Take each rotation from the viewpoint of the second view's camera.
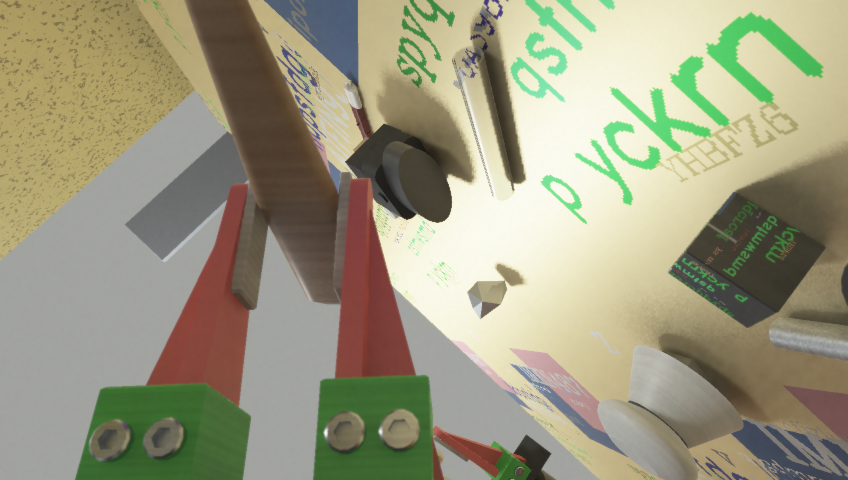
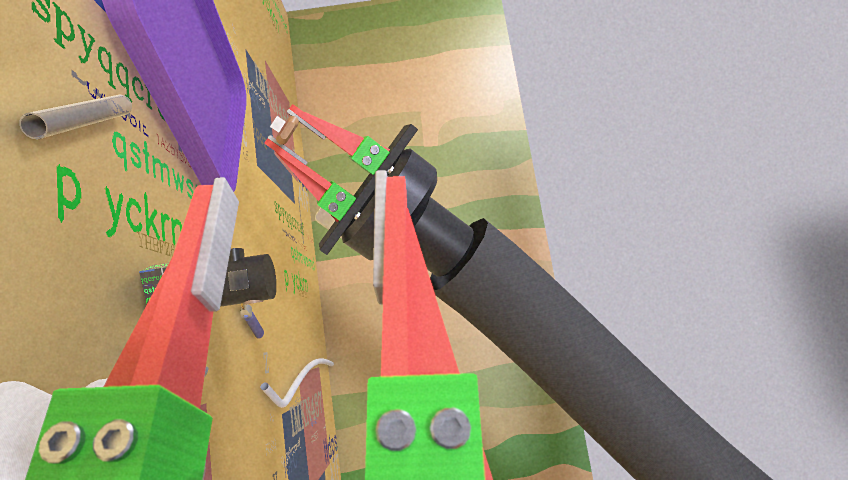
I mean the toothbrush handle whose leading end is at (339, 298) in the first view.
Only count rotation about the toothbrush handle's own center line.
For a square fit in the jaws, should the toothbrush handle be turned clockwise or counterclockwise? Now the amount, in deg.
clockwise, 3.1 degrees
